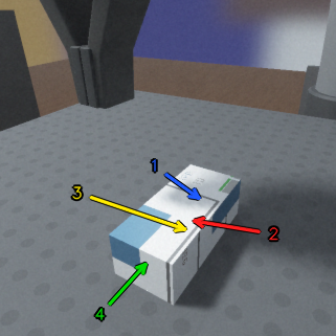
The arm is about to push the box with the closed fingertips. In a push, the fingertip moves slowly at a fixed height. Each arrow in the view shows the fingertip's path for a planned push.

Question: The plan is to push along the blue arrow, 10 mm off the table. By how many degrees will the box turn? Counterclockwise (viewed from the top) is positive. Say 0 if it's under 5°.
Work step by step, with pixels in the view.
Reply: The push goes from (166, 174) to (198, 197).
In the view, it goes mostly right.
The center of mass is at (183, 222).
The push's line passes above the center of mass.
Pushing right, above the center of mass, turns it clockwise.
Answer: -26
